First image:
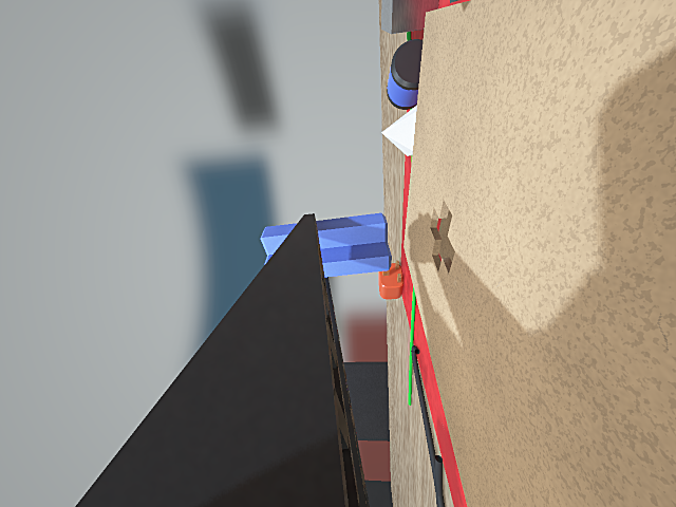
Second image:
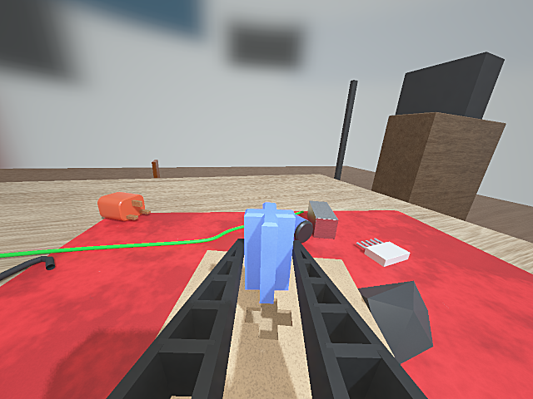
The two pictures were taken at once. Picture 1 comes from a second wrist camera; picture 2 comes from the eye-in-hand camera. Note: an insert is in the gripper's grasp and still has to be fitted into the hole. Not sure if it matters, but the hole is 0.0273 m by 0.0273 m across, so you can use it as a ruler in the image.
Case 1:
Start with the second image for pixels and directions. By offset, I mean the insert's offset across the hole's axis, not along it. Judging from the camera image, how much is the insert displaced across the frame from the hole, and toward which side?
2.5 mm toward the left
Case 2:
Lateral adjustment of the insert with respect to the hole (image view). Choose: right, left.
Right
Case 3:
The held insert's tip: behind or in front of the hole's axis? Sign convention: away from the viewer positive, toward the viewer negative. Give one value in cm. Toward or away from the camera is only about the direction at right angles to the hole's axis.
+0.19
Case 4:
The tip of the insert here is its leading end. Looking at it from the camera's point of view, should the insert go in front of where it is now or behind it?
front
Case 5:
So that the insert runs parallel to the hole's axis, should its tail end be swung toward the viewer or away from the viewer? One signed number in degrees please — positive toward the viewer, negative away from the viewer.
-4
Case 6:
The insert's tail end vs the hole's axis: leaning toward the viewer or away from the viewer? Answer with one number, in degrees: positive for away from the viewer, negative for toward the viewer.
-4
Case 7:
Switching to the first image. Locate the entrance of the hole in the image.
(440, 238)
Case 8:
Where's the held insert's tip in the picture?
(386, 242)
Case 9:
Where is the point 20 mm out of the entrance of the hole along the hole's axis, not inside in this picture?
(387, 241)
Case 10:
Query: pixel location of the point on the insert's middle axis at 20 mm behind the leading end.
(336, 248)
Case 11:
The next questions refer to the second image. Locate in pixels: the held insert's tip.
(266, 286)
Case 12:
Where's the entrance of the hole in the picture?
(268, 316)
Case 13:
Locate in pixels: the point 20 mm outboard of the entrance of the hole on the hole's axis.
(270, 289)
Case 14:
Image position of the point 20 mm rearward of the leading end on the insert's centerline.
(267, 258)
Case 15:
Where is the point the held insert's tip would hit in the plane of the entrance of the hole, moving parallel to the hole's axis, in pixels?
(264, 312)
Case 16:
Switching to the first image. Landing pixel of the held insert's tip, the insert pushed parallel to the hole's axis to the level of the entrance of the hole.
(438, 239)
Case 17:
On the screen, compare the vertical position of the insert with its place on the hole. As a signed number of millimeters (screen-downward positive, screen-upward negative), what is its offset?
+0.7 mm
